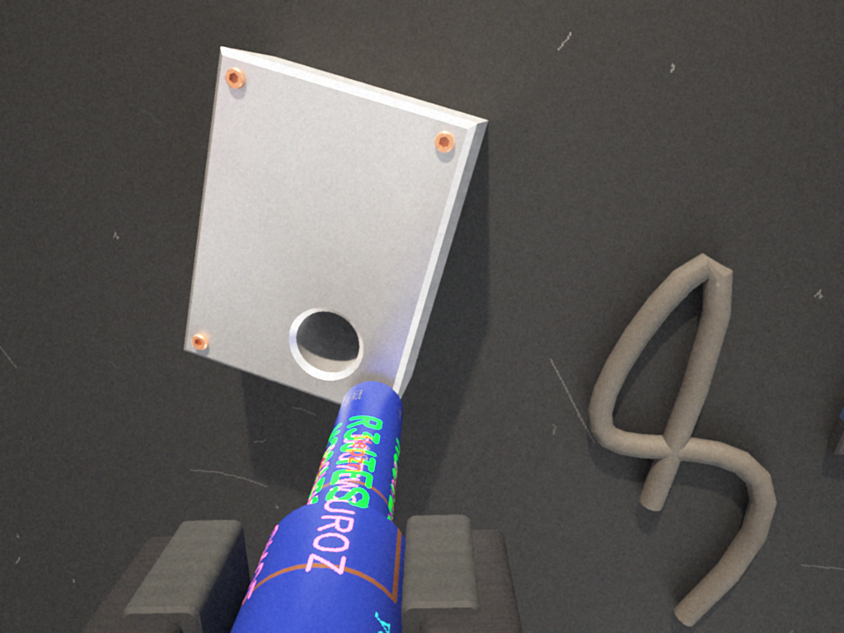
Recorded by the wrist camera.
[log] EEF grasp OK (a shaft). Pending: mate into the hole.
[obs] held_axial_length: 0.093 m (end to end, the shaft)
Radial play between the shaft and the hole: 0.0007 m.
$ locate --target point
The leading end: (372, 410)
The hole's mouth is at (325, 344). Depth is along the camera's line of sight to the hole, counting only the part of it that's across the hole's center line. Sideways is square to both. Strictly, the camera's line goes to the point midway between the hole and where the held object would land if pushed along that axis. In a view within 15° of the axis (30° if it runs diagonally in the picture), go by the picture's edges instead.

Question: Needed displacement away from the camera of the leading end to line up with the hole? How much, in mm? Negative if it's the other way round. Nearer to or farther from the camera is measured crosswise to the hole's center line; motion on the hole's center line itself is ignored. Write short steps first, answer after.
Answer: Leading end at (372, 410), hole at (325, 344)
Gap along the axis ≈ 3.4 mm
Pushed straight in, it lands at (375, 403)
Its miss has a component of 19.6 px away from the camera
Scale that way ≈ 3.3 px/mm
Offset = 19.6 / 3.3 = 5.9 mm
=> -5.9
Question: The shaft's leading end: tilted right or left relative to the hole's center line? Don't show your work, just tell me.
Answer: Left
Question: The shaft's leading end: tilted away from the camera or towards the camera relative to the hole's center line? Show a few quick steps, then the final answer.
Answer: Leading end at (372, 410)
50 mm back along its center line: (345, 532)
If it were straight, that would be at (297, 544)
The difference has a component of 33.3 px towards the camera
At about 4.3 px/mm, that's 33.3 / 4.3 = 7.7 mm
Its back end leans asin(7.7 / 50) = 9° that way, so its leading end points away from the camera
=> Away
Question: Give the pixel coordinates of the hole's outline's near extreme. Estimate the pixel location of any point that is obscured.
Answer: (342, 319)
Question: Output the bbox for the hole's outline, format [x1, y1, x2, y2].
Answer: [294, 313, 357, 375]
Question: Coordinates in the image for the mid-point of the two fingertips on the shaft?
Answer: (331, 589)
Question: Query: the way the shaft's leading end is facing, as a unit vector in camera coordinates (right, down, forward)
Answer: [0.01, -0.28, 0.96]
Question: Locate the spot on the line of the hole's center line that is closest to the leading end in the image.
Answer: (321, 349)
